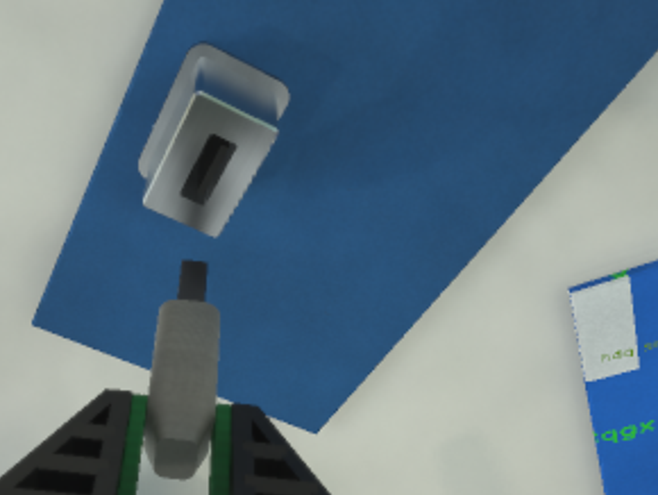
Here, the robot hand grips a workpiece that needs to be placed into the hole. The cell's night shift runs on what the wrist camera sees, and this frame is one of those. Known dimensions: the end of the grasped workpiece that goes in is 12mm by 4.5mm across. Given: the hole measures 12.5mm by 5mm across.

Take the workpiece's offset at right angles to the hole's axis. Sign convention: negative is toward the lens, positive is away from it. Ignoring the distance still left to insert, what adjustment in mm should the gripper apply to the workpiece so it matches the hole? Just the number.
-16
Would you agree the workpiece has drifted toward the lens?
No
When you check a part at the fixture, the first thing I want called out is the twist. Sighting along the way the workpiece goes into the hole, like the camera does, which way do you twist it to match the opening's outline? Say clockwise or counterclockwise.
clockwise
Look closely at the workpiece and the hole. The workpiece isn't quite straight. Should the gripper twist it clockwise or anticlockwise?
clockwise
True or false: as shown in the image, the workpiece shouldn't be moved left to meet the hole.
True
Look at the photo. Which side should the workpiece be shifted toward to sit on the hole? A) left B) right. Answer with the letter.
B
